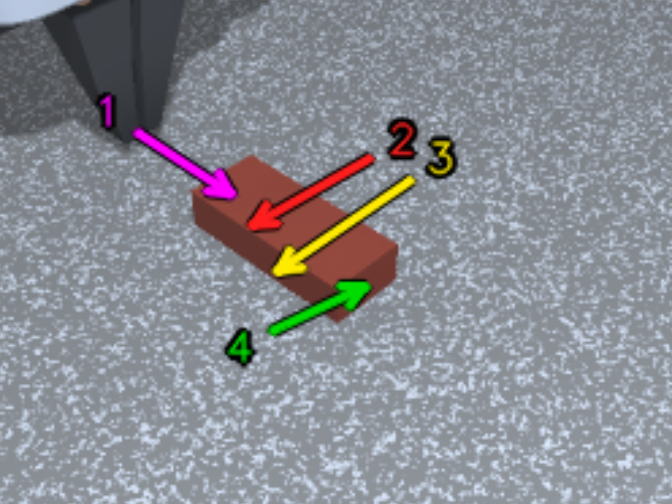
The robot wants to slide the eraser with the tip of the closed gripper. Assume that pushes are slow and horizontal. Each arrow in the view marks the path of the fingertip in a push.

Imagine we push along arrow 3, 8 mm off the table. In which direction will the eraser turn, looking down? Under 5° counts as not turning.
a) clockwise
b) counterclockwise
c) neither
a
